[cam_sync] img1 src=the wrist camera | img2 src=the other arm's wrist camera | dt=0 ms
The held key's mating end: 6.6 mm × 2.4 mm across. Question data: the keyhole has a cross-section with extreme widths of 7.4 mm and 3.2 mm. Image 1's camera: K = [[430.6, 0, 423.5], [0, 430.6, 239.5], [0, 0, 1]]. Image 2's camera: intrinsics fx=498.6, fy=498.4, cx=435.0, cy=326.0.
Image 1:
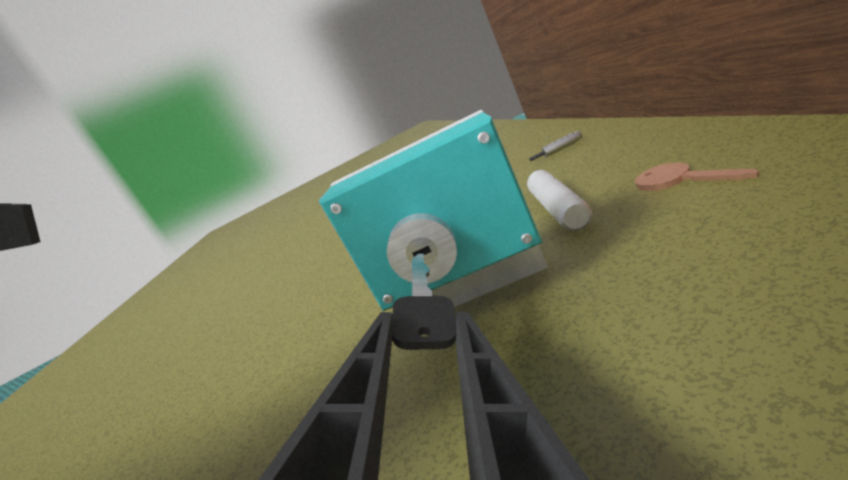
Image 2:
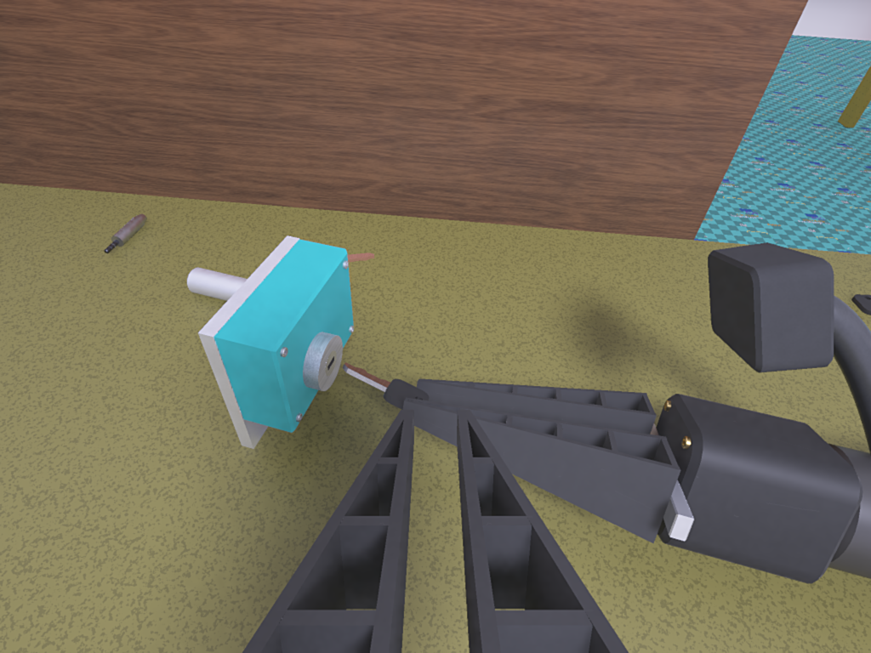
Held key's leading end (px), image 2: (344, 365)
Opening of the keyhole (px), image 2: (331, 363)
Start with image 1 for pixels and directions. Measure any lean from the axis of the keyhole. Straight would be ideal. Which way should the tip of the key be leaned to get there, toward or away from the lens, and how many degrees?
Away from the lens, 15°
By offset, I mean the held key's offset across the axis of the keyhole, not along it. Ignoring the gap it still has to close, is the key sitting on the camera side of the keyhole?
Yes
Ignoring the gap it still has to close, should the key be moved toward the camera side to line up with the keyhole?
No
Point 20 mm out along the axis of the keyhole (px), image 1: (421, 273)
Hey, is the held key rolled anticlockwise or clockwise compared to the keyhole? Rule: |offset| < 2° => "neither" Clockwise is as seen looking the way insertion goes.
Clockwise
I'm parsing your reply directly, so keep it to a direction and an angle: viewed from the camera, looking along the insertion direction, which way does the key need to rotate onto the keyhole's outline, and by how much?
counterclockwise 26°
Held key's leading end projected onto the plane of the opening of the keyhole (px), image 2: (330, 361)
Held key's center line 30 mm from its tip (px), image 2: (400, 393)
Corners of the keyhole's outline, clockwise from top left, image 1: (411, 252), (428, 245), (432, 251), (415, 259)
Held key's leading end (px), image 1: (420, 256)
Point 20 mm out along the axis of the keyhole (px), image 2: (370, 373)
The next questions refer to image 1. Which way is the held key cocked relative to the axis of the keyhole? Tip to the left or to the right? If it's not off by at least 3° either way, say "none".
none
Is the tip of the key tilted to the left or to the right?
The tip is tilted to the left.
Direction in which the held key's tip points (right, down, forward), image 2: [-0.90, -0.44, 0.05]
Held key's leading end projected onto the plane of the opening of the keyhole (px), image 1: (420, 250)
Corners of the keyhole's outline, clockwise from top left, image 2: (333, 355), (334, 360), (328, 371), (327, 366)
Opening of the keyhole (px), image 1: (421, 252)
